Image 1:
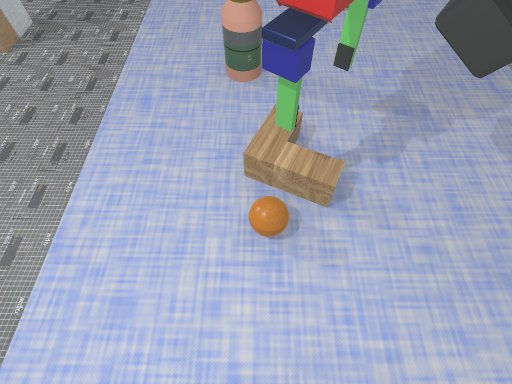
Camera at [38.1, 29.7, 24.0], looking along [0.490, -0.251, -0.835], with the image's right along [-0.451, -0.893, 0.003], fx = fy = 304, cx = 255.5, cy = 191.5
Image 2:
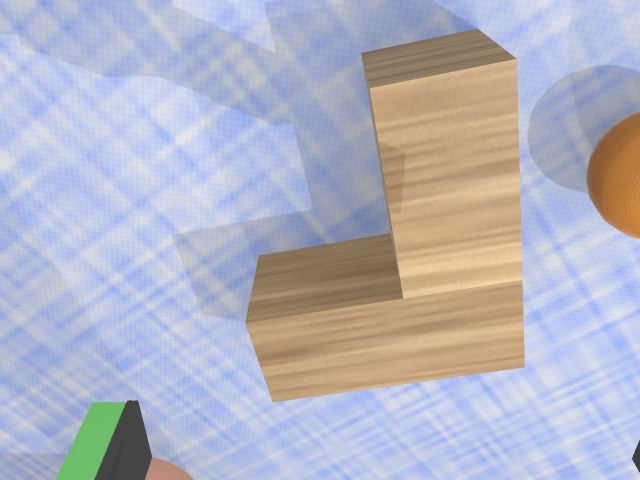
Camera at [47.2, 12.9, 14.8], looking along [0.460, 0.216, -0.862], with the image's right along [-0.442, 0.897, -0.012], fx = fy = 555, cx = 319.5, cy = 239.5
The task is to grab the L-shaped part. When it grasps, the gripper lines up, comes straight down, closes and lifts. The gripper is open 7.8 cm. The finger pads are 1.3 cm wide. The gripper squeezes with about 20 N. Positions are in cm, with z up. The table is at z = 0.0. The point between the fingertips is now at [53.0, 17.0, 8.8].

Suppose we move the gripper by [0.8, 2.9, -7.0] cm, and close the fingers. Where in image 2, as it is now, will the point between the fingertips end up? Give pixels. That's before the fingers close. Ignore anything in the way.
[440, 282]

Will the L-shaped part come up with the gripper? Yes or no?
No

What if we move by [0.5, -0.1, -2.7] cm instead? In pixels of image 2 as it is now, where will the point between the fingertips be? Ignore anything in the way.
[363, 334]

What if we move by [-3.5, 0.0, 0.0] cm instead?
[530, 260]
